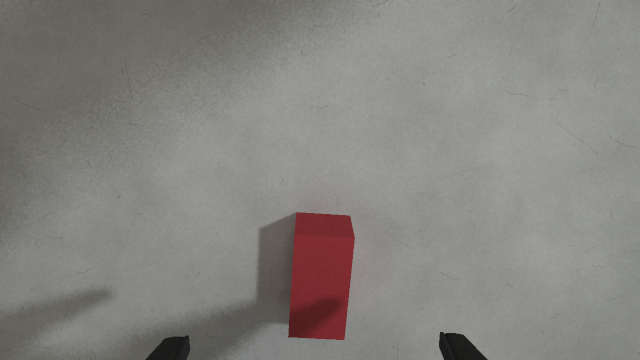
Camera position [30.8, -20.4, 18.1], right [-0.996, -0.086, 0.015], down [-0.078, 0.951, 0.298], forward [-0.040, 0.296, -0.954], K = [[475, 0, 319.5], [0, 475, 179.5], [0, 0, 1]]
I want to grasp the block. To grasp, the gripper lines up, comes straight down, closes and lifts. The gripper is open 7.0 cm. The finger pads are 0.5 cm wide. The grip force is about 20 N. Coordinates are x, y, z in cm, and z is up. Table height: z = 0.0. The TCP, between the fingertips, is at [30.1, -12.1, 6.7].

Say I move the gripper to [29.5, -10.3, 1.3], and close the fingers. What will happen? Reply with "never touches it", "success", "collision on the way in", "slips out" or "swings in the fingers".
success
